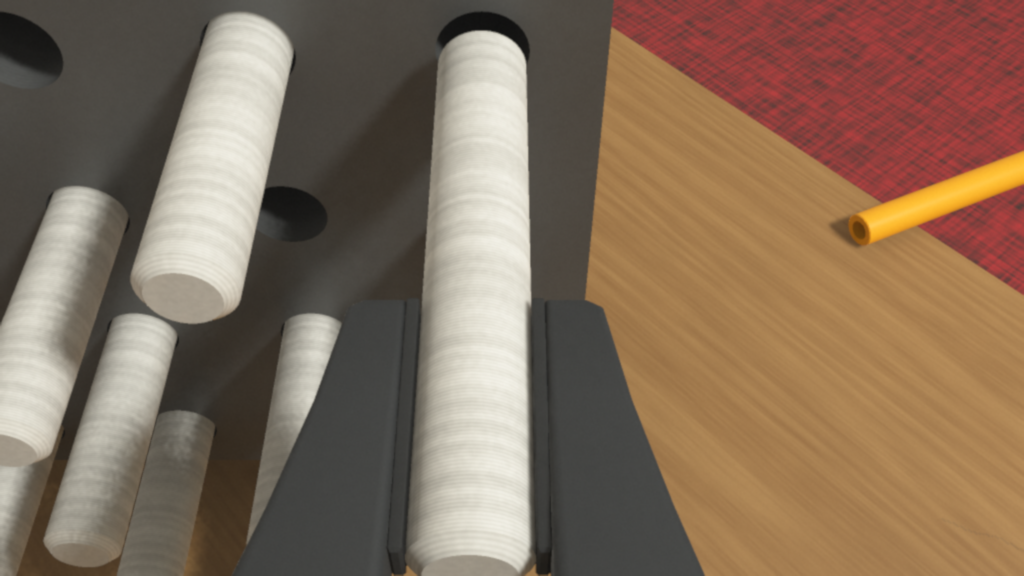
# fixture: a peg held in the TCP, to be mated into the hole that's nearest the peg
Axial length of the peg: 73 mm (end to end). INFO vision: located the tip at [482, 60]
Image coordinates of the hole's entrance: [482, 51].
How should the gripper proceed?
It's lined up and straight, so slide it straight in.
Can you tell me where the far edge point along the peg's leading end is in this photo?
[481, 85]
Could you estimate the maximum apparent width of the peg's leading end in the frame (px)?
64
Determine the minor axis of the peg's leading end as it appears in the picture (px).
52
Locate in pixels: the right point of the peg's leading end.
[514, 61]
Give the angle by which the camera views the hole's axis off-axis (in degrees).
37
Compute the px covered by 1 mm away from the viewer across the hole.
6.1
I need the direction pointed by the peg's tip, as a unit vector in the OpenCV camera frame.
[0.00, -0.77, 0.64]
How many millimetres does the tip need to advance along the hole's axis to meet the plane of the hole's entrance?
2.0 mm
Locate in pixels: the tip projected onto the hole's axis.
[482, 60]
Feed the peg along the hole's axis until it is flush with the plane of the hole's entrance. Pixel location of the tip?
[482, 51]
